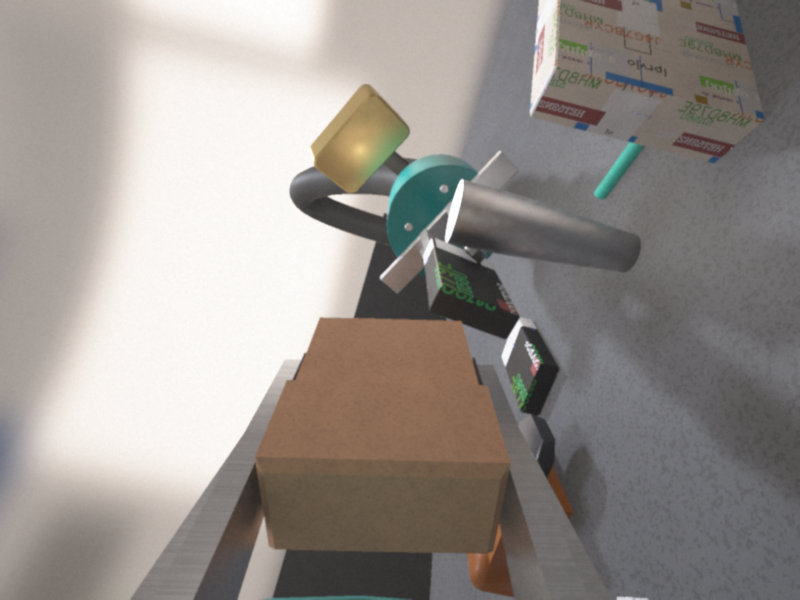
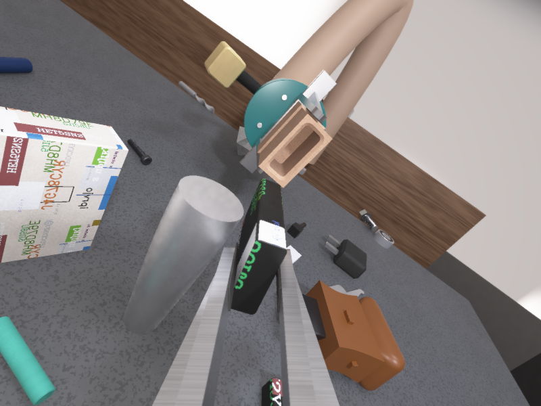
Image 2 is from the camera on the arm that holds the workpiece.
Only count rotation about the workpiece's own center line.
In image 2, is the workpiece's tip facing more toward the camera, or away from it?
Away

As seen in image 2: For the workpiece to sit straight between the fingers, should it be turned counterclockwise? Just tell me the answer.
Yes
